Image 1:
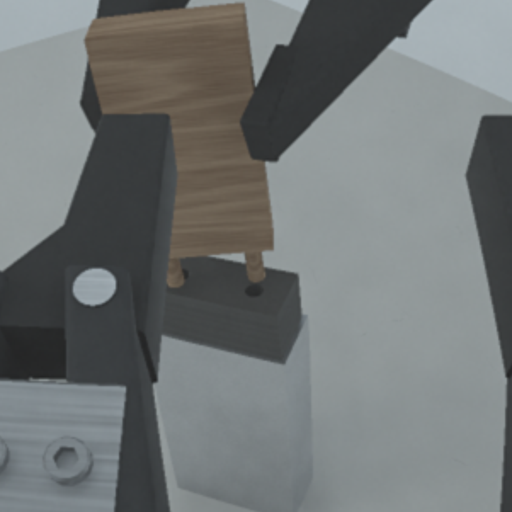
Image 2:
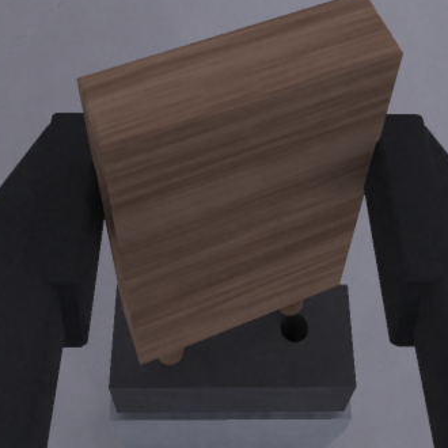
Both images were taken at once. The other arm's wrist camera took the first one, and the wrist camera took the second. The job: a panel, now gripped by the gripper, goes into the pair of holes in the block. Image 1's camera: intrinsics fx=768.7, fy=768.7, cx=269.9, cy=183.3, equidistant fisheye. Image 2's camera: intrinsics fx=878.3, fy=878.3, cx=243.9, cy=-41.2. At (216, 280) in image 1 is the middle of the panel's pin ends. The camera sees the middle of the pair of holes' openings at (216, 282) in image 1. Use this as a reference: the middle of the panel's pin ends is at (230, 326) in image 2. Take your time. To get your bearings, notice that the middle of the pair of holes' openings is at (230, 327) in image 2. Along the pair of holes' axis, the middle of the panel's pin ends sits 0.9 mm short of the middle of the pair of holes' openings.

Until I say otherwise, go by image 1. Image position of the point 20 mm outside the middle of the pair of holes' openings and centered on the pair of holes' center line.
(207, 228)
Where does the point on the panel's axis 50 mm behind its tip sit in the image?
(187, 136)
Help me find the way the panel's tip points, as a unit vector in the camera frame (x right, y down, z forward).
[0.10, 0.78, 0.62]
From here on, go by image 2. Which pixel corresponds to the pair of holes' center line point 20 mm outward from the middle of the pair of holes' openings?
(233, 290)
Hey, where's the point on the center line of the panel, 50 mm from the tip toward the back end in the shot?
(236, 197)
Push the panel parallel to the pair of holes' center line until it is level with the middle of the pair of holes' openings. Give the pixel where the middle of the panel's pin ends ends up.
(230, 328)
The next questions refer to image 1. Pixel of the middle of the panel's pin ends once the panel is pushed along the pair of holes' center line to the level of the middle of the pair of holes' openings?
(216, 282)
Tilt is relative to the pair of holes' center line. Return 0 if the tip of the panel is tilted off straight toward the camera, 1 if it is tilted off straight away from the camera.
1
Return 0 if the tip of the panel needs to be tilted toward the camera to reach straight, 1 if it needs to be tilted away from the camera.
0
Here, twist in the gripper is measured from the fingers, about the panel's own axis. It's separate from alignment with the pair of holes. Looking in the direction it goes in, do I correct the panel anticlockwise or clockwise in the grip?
clockwise
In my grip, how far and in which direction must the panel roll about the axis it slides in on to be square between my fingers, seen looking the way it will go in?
21° clockwise
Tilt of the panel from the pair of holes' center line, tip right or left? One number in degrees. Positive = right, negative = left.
1
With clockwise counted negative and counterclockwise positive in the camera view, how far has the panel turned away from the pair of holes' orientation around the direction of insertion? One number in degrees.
+21°
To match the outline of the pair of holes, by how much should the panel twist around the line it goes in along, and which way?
Clockwise, 21°.
